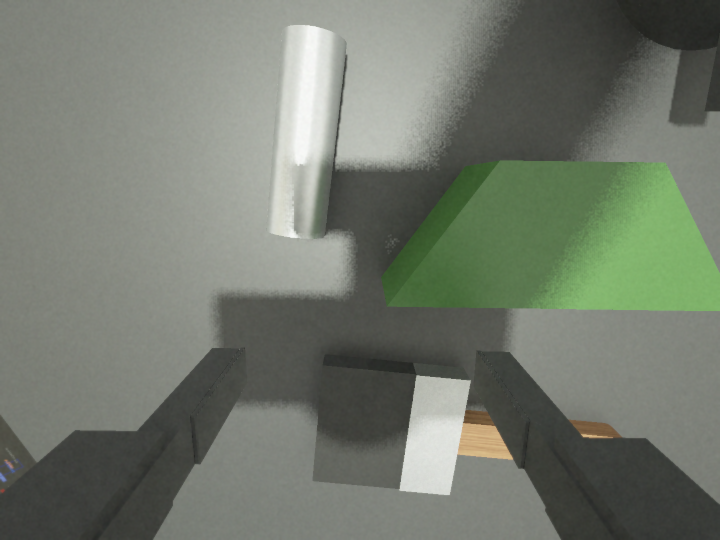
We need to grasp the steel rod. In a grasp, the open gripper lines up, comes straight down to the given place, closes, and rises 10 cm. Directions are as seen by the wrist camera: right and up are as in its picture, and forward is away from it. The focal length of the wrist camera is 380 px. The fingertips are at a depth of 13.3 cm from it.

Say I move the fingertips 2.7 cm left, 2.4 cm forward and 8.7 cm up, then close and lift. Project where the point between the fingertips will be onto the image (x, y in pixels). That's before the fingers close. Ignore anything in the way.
[295, 141]

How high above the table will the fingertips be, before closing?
1.3 cm

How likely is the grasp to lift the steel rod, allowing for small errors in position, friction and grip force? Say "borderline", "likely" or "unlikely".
likely
